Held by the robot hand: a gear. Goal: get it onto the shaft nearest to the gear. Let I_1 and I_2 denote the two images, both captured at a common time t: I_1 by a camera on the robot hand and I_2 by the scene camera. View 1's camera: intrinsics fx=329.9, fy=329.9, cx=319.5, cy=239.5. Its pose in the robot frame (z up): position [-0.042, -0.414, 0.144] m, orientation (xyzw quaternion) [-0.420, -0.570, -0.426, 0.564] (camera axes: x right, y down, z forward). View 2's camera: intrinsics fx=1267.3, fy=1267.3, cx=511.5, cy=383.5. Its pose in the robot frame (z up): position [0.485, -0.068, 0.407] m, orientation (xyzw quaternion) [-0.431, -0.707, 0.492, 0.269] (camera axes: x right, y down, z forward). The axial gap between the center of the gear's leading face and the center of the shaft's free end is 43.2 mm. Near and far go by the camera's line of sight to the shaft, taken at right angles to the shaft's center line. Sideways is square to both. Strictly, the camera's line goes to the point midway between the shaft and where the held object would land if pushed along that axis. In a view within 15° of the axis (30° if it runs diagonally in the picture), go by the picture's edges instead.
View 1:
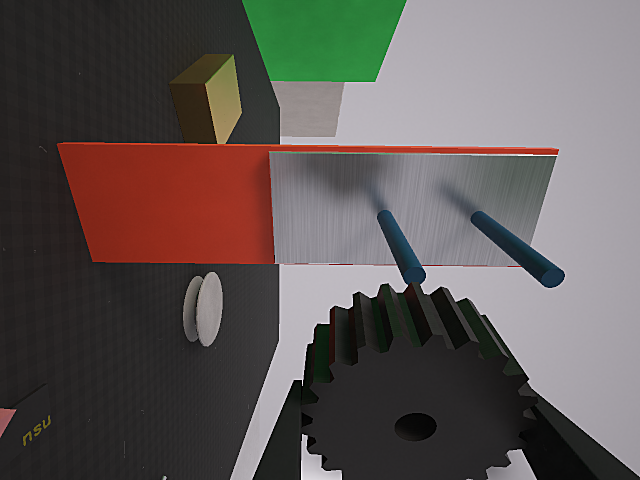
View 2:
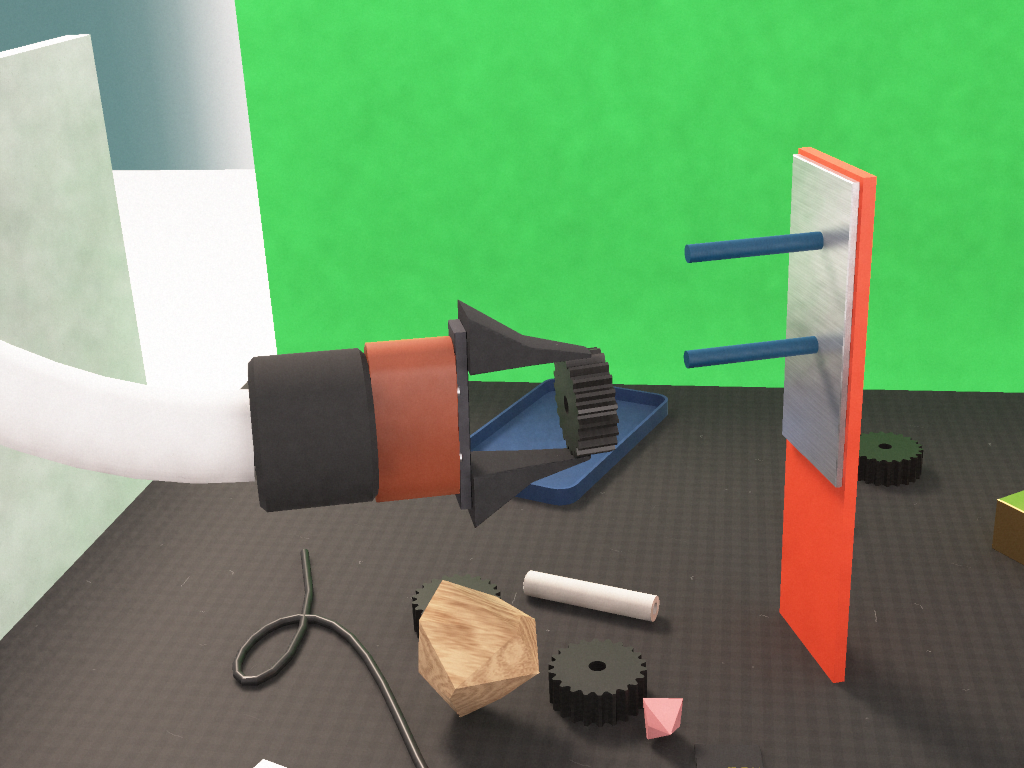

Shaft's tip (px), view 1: (414, 276)
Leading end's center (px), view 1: (399, 362)
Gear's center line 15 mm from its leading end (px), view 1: (411, 410)
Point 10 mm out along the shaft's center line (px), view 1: (421, 290)
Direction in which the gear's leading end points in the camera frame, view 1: [0.04, -0.41, 0.91]
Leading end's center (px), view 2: (604, 399)
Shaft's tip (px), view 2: (686, 359)
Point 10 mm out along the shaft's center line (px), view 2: (667, 361)
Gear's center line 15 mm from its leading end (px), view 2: (574, 403)
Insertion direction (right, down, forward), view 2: [0.98, -0.11, 0.17]
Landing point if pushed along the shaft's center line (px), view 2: (687, 389)
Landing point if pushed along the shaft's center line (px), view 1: (376, 281)
